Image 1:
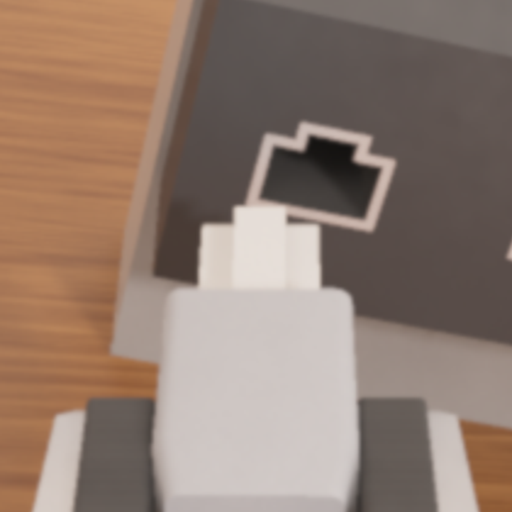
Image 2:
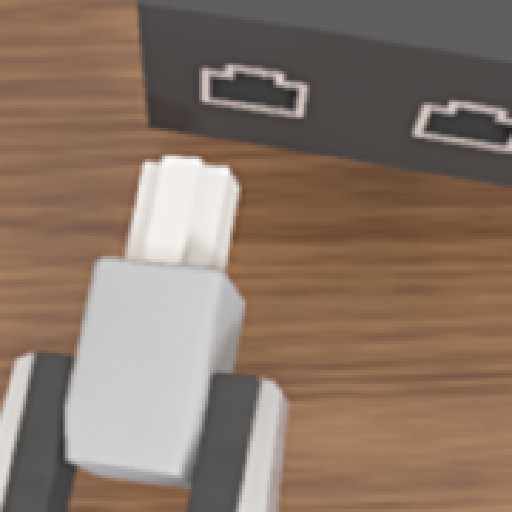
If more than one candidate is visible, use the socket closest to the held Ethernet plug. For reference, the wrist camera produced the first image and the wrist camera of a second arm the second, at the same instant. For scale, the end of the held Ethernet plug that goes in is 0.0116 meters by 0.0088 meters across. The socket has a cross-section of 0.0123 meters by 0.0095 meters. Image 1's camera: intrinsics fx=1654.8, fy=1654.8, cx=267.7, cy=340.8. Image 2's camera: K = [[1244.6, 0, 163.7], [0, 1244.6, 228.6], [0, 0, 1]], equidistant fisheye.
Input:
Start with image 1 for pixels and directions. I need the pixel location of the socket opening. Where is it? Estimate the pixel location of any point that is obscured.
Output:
(320, 183)

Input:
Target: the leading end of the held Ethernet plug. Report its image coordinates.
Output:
(260, 249)

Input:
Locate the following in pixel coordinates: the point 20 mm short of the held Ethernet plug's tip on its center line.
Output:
(258, 378)

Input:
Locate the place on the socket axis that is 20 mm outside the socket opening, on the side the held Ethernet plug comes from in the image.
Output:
(325, 292)

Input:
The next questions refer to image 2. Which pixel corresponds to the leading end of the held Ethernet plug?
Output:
(192, 173)

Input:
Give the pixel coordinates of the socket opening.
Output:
(253, 93)

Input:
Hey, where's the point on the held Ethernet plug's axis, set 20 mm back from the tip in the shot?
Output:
(165, 315)

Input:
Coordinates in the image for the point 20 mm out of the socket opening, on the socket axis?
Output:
(229, 227)

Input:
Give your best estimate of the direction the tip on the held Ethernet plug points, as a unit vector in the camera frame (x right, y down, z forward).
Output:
[0.18, -0.93, 0.31]

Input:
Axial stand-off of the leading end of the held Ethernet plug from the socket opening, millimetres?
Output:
12.6 mm

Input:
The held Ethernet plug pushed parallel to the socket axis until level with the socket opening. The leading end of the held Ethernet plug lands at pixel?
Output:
(208, 91)

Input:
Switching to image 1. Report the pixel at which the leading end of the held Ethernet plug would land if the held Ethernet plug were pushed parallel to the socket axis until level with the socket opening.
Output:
(260, 183)

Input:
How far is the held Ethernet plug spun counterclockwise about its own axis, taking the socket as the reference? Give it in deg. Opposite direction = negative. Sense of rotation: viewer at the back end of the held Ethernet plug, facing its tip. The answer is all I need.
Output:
14

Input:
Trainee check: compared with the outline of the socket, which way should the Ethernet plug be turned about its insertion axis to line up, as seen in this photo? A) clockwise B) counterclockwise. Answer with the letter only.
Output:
A

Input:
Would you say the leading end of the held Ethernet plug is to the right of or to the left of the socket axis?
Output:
left

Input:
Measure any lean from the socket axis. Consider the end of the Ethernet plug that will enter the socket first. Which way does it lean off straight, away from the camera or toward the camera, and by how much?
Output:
Toward the camera, 2°

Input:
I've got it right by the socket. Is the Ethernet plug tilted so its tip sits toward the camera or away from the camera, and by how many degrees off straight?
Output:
Tip toward the camera, 2°

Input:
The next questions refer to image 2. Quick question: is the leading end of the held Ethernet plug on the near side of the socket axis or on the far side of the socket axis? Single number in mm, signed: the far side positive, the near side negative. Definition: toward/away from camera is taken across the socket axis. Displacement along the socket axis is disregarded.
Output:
2.0

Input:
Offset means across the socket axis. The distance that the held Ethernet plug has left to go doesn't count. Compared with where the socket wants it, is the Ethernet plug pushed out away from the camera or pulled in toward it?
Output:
Pushed out
